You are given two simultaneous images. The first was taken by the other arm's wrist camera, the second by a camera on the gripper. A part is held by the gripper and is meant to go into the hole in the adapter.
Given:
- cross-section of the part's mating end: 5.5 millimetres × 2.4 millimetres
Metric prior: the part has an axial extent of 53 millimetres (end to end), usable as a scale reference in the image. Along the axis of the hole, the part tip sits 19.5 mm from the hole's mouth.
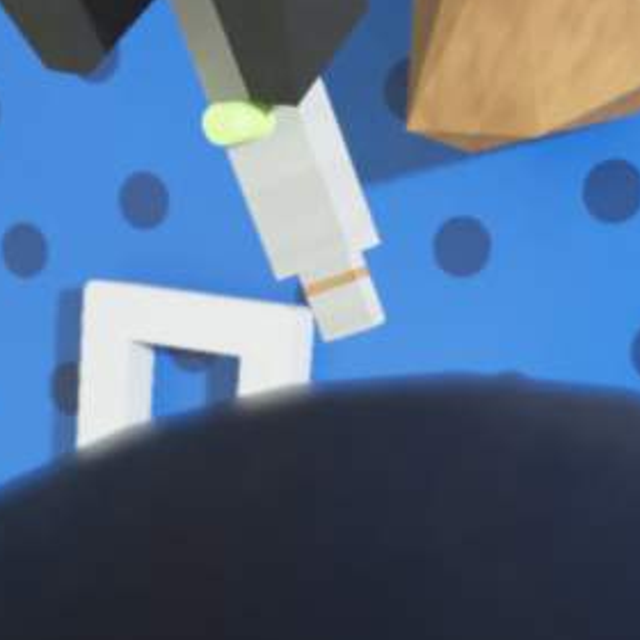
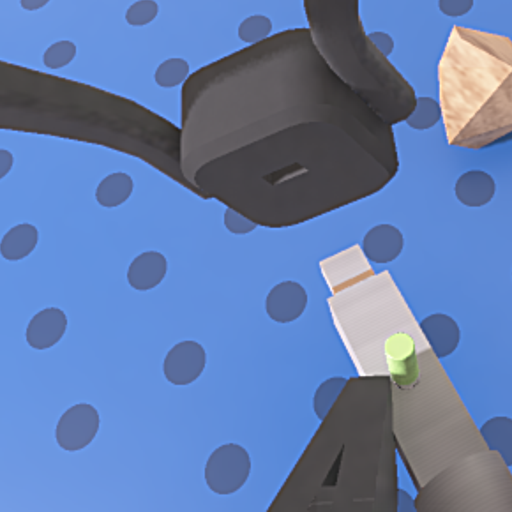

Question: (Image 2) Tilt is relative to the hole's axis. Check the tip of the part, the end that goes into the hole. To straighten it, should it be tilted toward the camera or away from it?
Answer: Toward the camera

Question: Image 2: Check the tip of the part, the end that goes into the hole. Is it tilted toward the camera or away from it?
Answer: Away from it

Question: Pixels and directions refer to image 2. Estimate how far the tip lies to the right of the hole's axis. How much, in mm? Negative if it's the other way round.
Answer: 6

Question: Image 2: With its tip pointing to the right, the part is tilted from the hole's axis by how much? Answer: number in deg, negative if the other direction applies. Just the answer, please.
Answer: -17

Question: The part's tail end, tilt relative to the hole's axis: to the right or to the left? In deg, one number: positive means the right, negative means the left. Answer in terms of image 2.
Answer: 17

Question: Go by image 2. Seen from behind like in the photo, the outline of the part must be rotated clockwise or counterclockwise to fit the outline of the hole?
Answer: counterclockwise

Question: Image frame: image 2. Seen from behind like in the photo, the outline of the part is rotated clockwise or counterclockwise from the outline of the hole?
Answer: clockwise

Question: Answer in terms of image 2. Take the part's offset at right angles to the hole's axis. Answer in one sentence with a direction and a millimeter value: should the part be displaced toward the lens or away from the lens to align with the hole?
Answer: It should be displaced 9 mm away from the lens.

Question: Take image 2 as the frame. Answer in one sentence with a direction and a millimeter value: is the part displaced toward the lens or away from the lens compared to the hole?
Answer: It is displaced 9 mm toward the lens.
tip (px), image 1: (354, 331)
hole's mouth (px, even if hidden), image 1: (460, 524)
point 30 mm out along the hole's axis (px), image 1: (463, 216)
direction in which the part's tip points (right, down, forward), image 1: [0.33, 0.91, 0.25]
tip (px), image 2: (339, 258)
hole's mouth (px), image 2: (284, 173)
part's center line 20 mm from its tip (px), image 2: (407, 385)
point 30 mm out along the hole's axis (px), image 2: (301, 369)
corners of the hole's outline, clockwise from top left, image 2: (261, 177), (296, 162), (308, 170), (272, 185)
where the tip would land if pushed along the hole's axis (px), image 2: (324, 135)
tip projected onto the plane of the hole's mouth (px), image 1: (357, 536)
